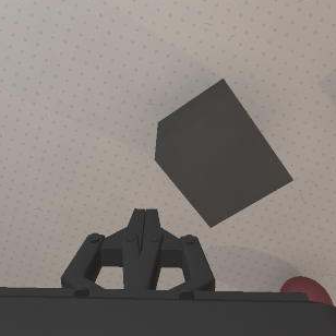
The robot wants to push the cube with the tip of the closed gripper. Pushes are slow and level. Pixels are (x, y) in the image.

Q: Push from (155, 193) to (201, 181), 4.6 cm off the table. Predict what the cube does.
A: It slides, and turns counterclockwise by about 30° (seen from above).
